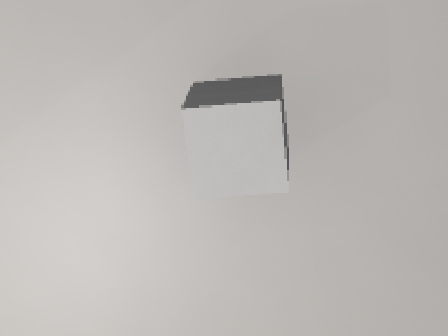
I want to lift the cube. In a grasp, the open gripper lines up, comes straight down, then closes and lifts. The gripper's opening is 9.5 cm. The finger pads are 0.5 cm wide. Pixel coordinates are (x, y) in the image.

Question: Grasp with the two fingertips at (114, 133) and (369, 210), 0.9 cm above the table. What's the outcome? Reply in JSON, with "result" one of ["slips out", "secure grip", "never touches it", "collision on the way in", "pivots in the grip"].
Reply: {"result": "slips out"}
